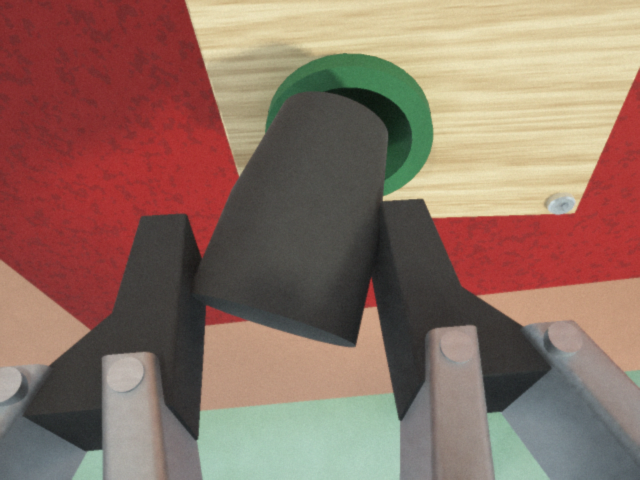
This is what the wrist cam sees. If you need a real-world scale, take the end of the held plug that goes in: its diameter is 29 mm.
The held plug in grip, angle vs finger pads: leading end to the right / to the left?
Right
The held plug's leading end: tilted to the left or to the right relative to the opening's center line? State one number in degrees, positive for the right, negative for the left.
14.0
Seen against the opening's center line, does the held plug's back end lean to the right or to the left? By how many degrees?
Left, 14.0 degrees
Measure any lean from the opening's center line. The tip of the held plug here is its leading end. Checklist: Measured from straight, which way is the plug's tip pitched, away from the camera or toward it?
The tip is pitched 23.5° toward the camera.
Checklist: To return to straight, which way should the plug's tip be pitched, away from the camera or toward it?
The tip should be pitched 23.5° away from the camera.
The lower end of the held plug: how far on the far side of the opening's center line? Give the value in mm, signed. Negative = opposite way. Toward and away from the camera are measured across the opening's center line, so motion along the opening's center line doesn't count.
-11.8
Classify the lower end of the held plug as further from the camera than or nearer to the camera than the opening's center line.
Nearer
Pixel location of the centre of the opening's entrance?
[348, 143]
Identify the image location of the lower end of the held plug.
[334, 126]
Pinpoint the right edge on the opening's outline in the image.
[411, 145]
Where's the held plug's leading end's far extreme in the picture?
[339, 152]
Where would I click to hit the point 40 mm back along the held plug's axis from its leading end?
[272, 319]
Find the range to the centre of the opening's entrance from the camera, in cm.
11.2 cm
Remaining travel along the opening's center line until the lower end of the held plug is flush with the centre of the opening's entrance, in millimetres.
9.6 mm
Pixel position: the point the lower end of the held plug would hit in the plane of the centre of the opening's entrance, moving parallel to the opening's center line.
[335, 98]
